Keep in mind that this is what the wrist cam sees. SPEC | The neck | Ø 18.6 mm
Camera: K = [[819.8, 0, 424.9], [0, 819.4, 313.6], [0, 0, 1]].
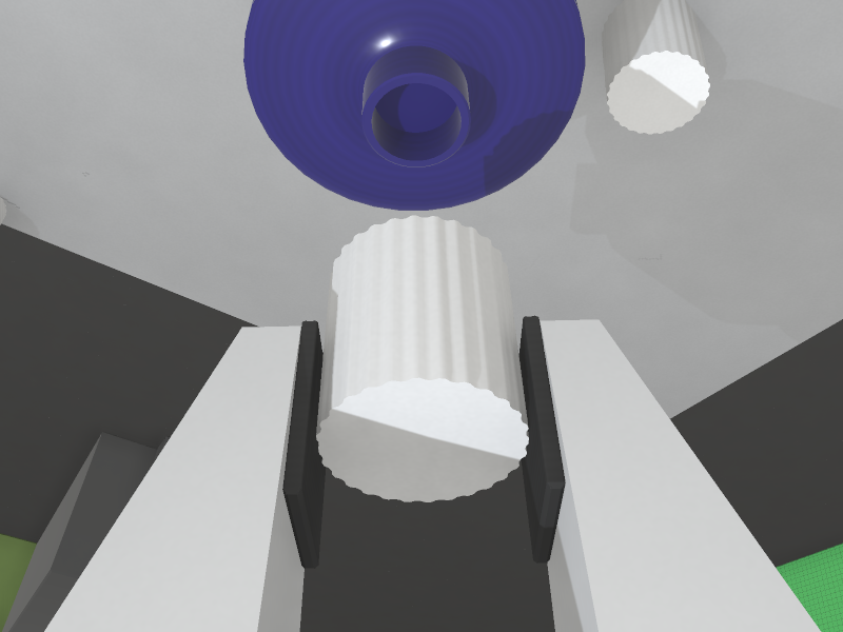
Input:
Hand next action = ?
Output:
It's lined up and straight, so push it straight on.
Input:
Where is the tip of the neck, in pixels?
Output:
(416, 123)
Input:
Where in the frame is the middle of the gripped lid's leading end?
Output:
(419, 285)
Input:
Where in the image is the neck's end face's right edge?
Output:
(471, 122)
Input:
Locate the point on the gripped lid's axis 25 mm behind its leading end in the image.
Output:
(422, 436)
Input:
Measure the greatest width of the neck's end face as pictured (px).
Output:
109 px
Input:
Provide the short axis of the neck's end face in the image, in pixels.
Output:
94 px
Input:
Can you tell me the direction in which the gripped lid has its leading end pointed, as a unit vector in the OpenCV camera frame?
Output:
[-0.02, -0.72, 0.70]
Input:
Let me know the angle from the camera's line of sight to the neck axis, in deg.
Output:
32.5°
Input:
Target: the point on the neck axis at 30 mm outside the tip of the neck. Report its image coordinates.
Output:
(419, 238)
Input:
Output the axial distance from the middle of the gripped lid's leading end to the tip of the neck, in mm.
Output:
39.7 mm
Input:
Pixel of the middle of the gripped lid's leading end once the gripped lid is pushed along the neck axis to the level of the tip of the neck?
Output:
(415, 124)
